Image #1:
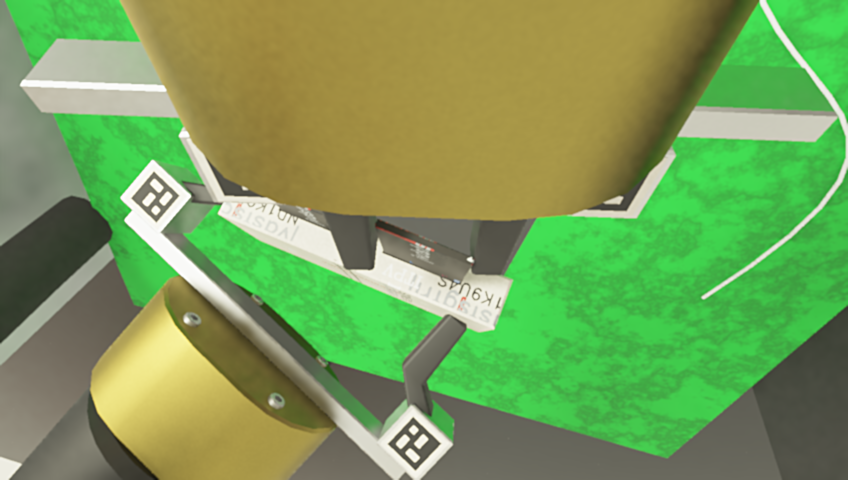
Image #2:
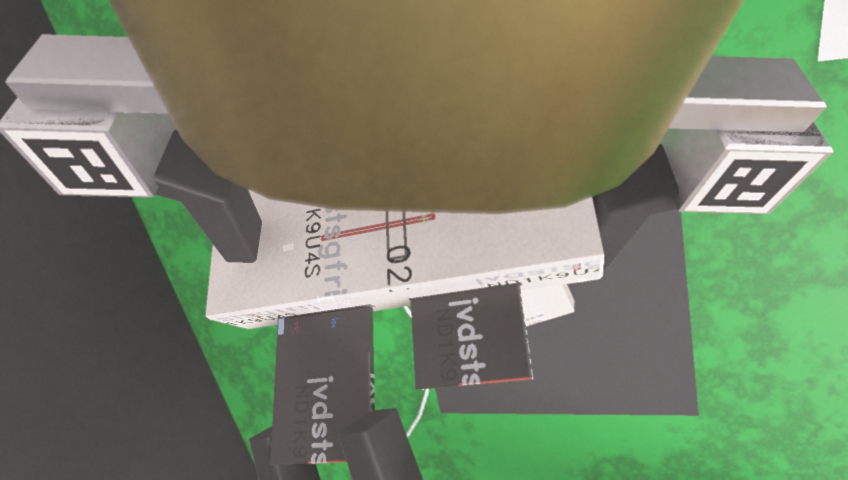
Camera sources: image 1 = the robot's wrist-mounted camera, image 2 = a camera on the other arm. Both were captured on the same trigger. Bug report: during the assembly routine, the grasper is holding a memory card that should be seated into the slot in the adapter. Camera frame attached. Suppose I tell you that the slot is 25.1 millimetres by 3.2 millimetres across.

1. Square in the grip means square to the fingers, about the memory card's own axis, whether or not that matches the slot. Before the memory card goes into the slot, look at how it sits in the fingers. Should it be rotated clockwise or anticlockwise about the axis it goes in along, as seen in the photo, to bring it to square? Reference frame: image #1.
It should be rotated anticlockwise.
